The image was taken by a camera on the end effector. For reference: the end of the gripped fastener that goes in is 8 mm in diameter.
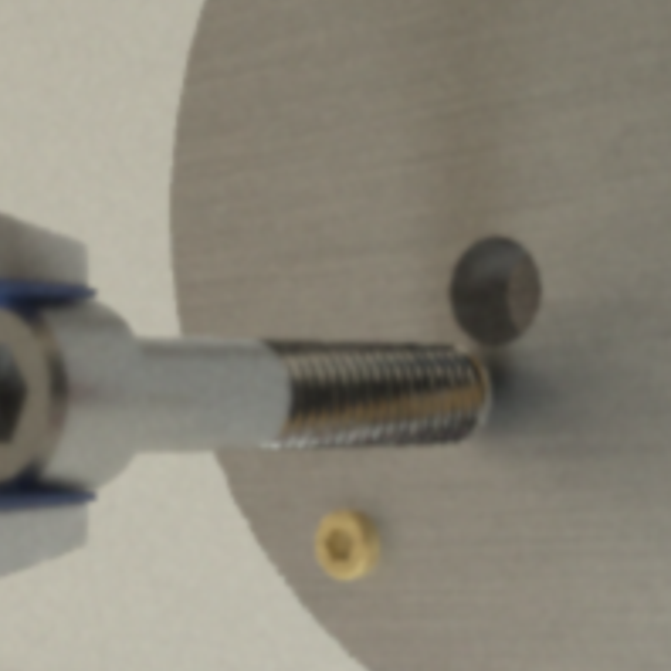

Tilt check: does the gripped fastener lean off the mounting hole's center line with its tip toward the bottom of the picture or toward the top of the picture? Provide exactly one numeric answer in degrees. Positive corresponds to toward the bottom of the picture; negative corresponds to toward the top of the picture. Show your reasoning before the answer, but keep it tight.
Tip at (450, 394)
30 mm back along its center line: (185, 394)
If it were straight, that would be at (185, 394)
The difference has a component of 0.0 px toward the bottom of the picture
At about 14.81 px/mm, that's 0.0 / 14.81 = 0.0 mm
Its tail end leans asin(0.0 / 30) = 0° that way
Answer: 0
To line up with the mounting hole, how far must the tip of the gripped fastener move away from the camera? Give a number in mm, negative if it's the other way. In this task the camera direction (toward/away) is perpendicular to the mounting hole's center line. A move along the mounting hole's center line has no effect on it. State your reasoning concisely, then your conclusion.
Tip at (450, 394), mounting hole at (494, 291)
Gap along the axis ≈ 2.7 mm
Pushed straight in, it lands at (471, 394)
Its miss has a component of 20.0 px further from the camera
Scale that way ≈ 10.8 px/mm
Offset = 20.0 / 10.8 = 1.9 mm
Answer: -1.9
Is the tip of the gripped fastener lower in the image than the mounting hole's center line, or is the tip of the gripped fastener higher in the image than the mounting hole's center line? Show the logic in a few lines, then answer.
Tip at (450, 394), mounting hole at (494, 291)
Gap along the axis ≈ 2.7 mm
Pushed straight in, it lands at (471, 394)
Its miss has a component of 104.0 px toward the bottom of the picture
Scale that way ≈ 12.98 px/mm
Offset = 104.0 / 12.98 = 8.0 mm
Answer: Lower
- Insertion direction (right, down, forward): [0.72, 0.00, 0.69]
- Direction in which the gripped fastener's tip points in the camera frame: [0.72, 0.00, 0.69]
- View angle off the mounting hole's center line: 35 degrees
